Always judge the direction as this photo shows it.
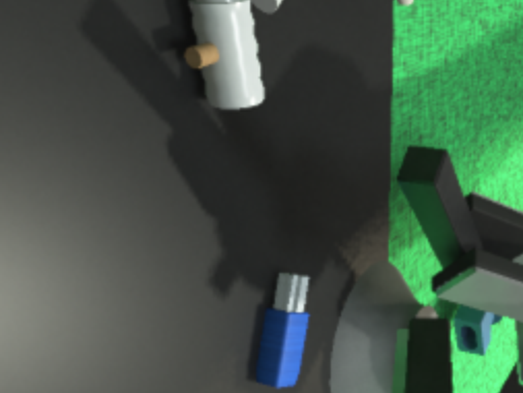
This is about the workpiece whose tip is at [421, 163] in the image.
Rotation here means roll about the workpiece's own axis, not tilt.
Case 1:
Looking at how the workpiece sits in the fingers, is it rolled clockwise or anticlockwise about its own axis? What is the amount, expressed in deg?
19° clockwise
